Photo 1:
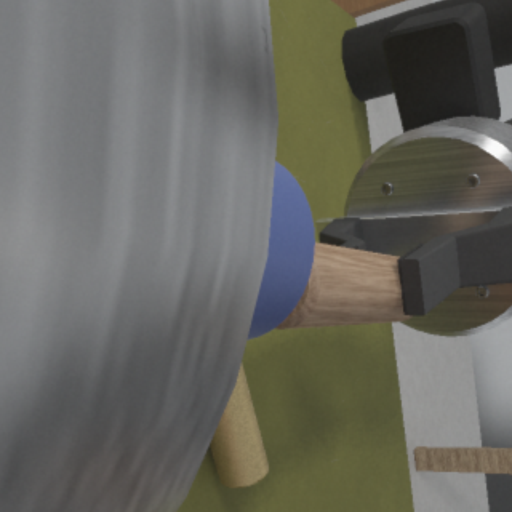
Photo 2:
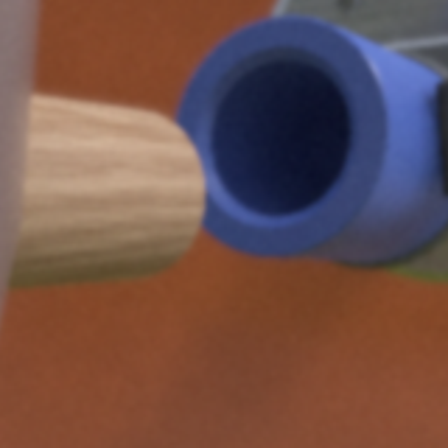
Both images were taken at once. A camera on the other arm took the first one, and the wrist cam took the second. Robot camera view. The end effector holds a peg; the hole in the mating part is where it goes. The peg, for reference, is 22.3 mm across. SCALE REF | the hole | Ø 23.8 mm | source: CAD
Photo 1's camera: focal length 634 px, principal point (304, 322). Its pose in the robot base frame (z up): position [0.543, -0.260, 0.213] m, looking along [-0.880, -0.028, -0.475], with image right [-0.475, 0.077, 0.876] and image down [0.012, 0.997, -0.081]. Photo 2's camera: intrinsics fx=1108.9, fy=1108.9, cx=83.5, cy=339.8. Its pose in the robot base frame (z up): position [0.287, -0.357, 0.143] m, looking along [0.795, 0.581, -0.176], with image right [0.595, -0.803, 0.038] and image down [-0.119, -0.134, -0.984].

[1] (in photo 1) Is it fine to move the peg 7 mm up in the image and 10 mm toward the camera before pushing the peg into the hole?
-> Not yet. Tilt the peg's rear end 2.8 degrees toward the camera, pivoting on its tip. Then make that move, and slide it straight in.
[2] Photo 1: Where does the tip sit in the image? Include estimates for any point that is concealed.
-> (275, 283)
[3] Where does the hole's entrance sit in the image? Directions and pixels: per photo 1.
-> (236, 247)
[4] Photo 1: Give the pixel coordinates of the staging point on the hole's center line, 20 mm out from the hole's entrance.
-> (293, 254)
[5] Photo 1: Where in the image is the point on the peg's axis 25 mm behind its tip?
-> (325, 285)
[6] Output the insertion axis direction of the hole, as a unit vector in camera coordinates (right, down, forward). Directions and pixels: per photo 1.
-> [-0.54, 0.02, -0.84]
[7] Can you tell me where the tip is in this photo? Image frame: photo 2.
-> (140, 195)
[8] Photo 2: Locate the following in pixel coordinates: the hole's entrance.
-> (273, 137)
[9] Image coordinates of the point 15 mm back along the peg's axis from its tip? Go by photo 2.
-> (74, 193)
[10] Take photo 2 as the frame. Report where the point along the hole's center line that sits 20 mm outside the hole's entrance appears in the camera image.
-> (207, 122)
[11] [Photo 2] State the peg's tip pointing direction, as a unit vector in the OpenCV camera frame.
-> [0.59, -0.09, 0.81]
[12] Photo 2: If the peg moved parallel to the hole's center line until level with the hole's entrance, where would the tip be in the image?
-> (237, 207)
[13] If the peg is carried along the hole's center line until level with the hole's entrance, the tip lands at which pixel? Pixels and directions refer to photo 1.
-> (197, 278)
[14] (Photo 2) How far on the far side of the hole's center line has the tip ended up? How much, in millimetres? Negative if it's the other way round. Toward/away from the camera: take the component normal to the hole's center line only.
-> 4
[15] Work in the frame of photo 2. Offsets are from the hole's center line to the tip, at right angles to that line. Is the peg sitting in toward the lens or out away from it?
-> out
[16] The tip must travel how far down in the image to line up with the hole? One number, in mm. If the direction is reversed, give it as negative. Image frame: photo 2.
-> -11
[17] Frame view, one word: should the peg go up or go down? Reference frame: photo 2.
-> up
